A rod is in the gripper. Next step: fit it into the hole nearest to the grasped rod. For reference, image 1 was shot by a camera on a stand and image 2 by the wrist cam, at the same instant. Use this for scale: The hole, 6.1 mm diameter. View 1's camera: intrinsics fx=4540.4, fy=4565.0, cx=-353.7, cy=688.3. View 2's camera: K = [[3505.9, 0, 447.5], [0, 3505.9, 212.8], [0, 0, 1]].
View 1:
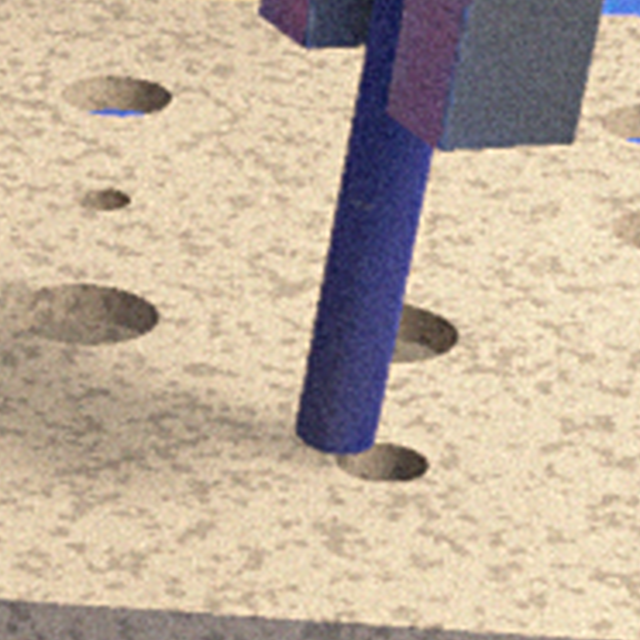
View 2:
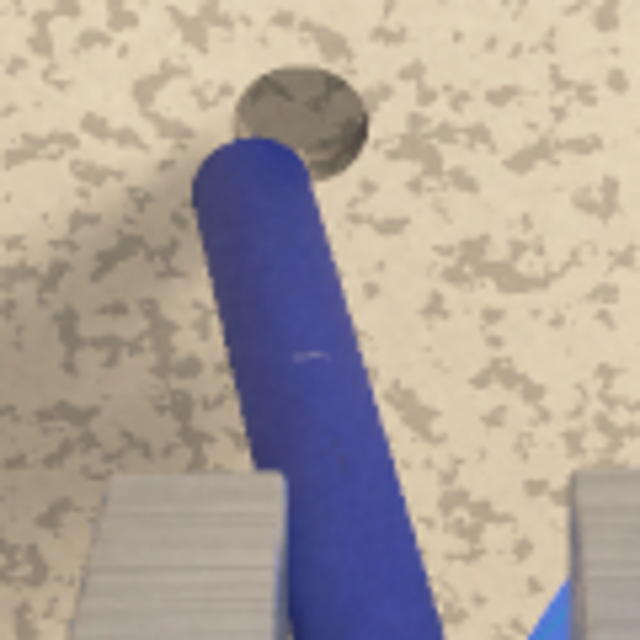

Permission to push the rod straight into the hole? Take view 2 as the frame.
Not yet. Swing the rod's back end 9.3° left, pivoting on its tip. Move the rod 2.0 mm right and 2.6 mm closer to the camera. Then slide it straight in.

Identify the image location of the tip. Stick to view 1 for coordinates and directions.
(335, 432)

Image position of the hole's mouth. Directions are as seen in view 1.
(382, 462)

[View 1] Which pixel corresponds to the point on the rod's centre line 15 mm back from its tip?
(373, 236)

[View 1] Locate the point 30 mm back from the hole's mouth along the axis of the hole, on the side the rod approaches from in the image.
(419, 28)

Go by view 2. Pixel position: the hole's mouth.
(300, 125)

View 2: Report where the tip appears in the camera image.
(251, 190)

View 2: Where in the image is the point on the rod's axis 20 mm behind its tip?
(314, 431)

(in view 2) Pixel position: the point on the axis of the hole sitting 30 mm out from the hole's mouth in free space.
(281, 516)

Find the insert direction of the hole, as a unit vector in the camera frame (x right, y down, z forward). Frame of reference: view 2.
[-0.01, -0.51, 0.86]

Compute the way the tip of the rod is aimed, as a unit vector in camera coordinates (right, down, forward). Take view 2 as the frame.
[-0.18, -0.49, 0.85]

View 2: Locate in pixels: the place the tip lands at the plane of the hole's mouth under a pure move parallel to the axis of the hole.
(252, 172)

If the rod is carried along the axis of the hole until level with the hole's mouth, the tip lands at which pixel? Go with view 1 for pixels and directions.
(333, 453)

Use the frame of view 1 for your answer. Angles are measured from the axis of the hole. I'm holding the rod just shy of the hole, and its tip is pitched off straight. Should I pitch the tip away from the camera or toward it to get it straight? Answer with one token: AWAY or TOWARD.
TOWARD
